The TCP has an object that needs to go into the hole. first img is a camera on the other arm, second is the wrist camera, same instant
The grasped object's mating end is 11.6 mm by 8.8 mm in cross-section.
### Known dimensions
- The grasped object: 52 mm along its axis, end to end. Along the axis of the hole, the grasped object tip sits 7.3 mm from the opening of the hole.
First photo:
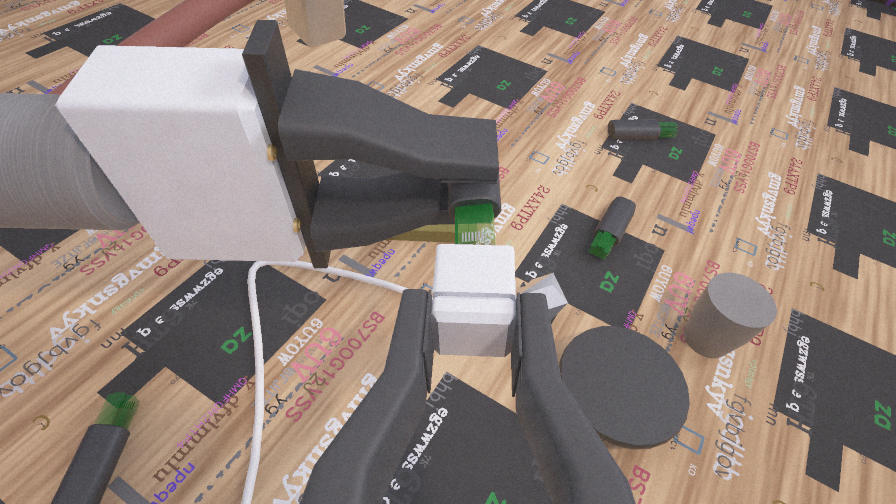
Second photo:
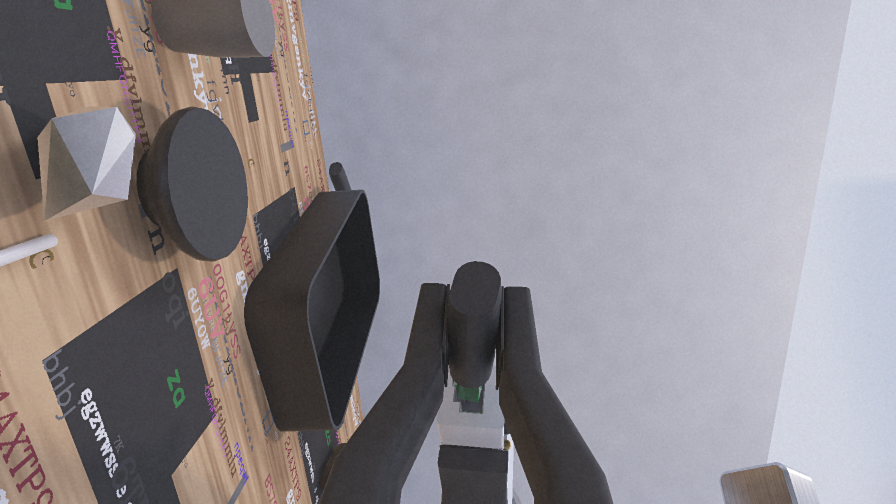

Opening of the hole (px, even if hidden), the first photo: [474, 268]
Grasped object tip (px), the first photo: [475, 249]
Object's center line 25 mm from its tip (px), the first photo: [474, 188]
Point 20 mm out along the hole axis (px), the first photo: [476, 218]
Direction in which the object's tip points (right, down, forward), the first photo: [-0.01, 0.80, -0.59]
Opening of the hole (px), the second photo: [472, 394]
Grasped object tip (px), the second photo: [471, 383]
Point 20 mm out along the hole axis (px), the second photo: [470, 363]
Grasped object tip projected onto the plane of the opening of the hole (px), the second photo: [472, 393]
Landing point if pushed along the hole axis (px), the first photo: [475, 268]
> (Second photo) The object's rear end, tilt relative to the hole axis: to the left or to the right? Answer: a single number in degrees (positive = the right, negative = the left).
3
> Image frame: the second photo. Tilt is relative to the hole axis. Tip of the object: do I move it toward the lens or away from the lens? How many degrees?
Toward the lens, 3°
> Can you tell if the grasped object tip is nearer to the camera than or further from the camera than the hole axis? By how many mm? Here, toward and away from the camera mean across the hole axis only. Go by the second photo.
0 mm
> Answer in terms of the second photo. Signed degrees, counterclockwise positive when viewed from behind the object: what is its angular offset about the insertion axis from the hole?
-8
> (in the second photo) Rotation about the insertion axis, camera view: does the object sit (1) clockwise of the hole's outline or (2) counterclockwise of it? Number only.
1
